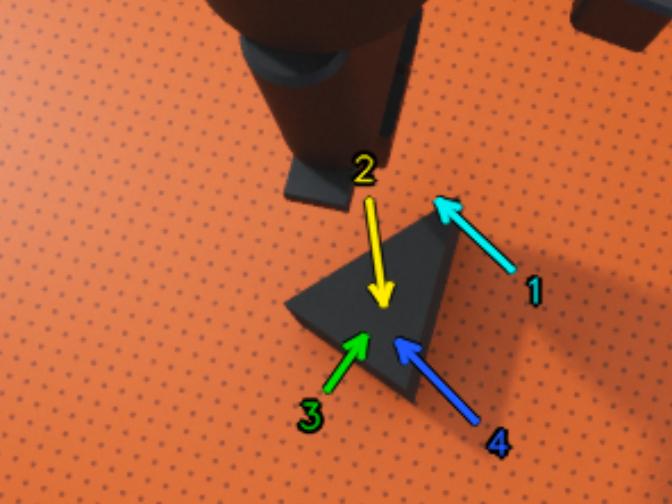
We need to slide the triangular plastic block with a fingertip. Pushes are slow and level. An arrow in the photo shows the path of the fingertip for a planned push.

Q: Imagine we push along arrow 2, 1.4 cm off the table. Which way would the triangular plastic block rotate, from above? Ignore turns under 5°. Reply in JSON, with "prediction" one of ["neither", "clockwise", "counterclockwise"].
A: {"prediction": "neither"}
